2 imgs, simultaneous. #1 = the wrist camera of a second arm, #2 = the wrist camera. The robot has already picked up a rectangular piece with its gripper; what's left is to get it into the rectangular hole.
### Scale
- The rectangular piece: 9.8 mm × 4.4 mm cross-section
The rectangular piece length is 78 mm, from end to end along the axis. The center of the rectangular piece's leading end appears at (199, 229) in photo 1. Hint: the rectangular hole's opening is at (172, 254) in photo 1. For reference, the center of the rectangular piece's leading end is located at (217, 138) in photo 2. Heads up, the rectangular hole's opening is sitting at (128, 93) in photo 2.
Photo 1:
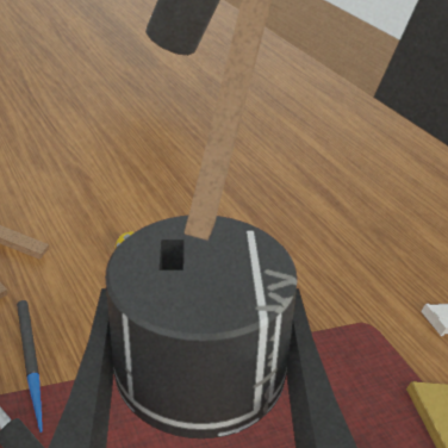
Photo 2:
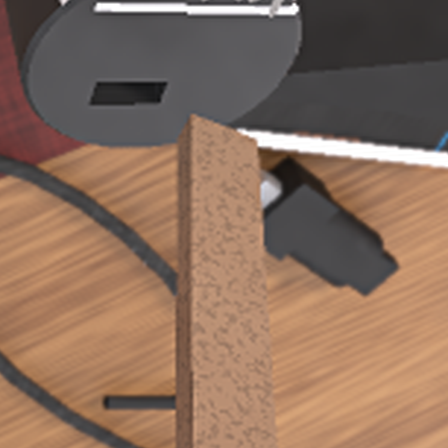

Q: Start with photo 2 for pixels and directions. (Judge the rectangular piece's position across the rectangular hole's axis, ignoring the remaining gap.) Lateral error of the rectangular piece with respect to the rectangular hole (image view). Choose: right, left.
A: Right
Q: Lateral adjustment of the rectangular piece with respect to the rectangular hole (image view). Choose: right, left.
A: Left
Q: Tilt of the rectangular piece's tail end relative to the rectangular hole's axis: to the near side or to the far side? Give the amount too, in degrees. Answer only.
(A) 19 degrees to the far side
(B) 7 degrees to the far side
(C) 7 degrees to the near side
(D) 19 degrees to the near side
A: D
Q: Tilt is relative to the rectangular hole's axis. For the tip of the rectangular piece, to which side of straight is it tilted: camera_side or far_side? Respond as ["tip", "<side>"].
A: ["tip", "far_side"]
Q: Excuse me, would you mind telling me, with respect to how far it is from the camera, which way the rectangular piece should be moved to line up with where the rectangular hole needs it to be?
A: Farther from the camera
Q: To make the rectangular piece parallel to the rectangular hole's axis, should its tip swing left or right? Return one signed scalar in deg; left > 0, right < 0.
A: 10
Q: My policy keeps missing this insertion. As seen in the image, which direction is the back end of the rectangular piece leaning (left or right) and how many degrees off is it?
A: Left, 10 degrees
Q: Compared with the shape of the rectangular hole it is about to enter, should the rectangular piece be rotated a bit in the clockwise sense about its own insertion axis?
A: No
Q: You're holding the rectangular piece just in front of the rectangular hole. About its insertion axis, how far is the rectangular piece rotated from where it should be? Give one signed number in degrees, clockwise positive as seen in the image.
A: +11°
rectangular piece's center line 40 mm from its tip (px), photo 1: (252, 17)
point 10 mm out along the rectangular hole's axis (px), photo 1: (171, 215)
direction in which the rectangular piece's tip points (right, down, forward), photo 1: [-0.23, 0.95, 0.21]
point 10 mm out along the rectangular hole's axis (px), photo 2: (143, 149)
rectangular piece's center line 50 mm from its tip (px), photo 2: (225, 416)
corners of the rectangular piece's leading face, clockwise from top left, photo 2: (191, 113), (257, 138), (242, 162), (177, 138)
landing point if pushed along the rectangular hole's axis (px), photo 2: (196, 66)
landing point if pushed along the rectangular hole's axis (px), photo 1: (199, 280)
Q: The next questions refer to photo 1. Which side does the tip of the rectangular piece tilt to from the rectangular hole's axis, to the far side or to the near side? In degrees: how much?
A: near side, 17 degrees
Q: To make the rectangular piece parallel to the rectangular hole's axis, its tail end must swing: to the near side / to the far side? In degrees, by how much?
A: near side, 17 degrees
